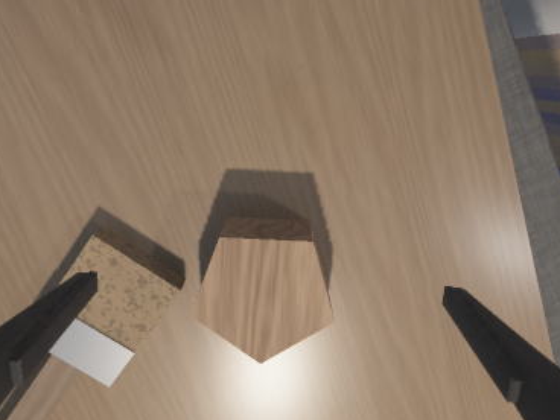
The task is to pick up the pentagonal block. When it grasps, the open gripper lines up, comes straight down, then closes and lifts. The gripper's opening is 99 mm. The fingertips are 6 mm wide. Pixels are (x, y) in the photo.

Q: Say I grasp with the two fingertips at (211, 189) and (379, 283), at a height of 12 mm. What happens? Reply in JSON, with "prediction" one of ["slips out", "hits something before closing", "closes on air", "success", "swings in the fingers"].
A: {"prediction": "slips out"}
